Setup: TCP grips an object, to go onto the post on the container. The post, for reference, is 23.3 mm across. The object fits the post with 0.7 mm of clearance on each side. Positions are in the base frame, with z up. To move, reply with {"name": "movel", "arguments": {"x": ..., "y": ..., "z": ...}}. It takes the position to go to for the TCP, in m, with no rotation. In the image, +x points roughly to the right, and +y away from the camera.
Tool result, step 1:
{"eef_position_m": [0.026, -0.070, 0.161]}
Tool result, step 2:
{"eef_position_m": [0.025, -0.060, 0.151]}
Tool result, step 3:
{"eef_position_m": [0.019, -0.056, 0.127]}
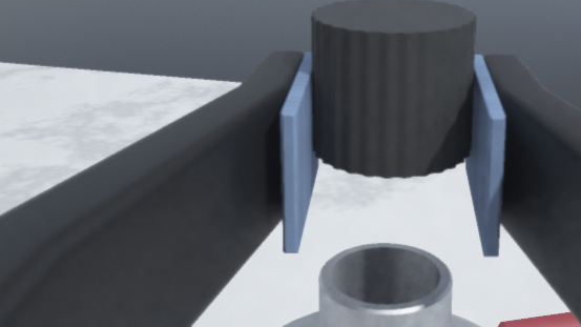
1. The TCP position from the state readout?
[0.019, -0.056, 0.127]
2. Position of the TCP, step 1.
[0.026, -0.070, 0.161]
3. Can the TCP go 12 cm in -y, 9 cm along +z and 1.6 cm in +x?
{"name": "movel", "arguments": {"x": 0.035, "y": -0.176, "z": 0.217}}
